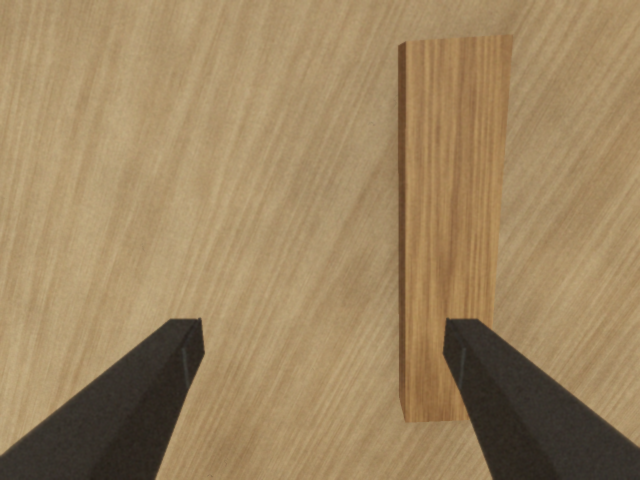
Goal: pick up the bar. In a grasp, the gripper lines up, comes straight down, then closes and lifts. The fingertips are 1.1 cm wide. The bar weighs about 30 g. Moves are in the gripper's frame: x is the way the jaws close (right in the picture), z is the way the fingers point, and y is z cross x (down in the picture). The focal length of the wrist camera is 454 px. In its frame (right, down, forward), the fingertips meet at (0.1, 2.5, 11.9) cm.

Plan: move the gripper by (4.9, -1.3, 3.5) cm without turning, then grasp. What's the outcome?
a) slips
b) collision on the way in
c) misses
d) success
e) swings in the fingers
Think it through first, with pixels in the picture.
Open fingertips: (377, 244) and (572, 243)
Their height above the table: 0.7 cm
Way in: clear.
The fingers overlap it by 0.7 cm from their tips.
Width at the pads: 2.8 cm
Once gripped, the pads press on it head-on.
Weight: about 30 g
Center of mass: (445, 248), 0.2 cm horizontally from the middle of where it's gripped
The pads can hold that.
Answer: d
